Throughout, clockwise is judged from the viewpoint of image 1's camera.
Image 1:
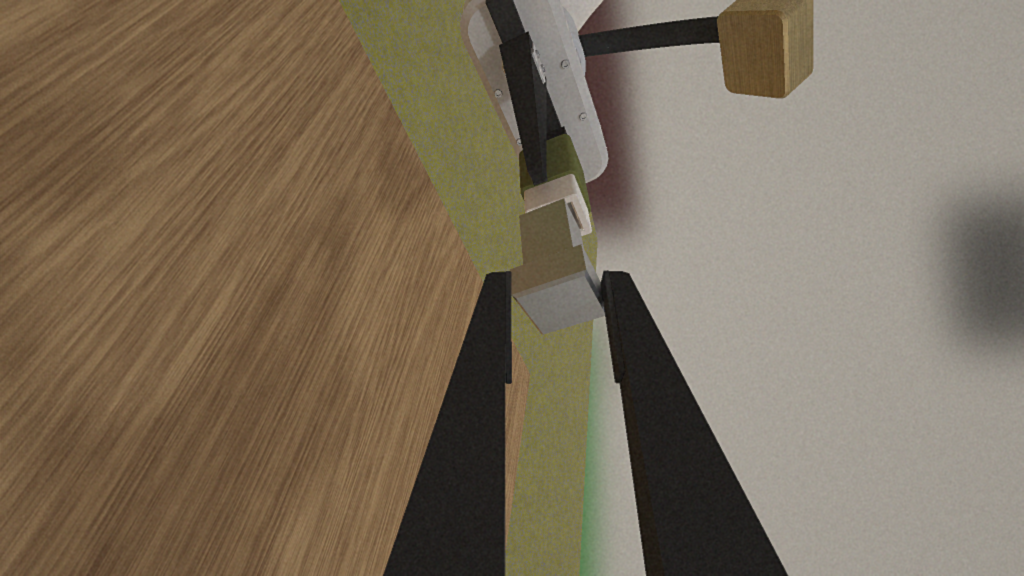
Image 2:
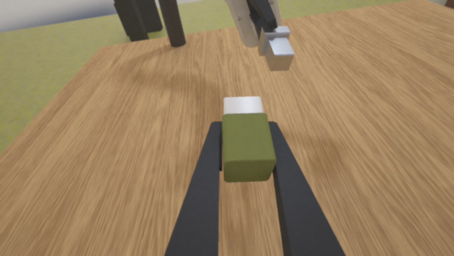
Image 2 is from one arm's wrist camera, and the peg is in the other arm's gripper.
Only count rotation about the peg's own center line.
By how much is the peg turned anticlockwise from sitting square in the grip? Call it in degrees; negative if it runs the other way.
+25
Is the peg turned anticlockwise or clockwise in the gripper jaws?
Anticlockwise
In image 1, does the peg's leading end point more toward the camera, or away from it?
Away
